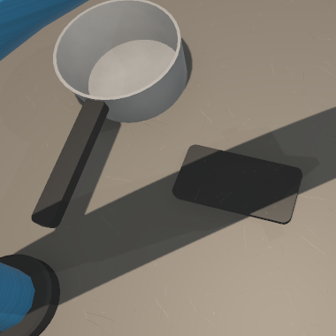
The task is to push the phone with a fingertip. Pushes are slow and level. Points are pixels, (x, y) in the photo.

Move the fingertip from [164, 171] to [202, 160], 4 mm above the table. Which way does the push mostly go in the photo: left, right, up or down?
right

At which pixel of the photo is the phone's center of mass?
[238, 183]

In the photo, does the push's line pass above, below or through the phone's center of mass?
Above it

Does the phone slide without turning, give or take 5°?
No.
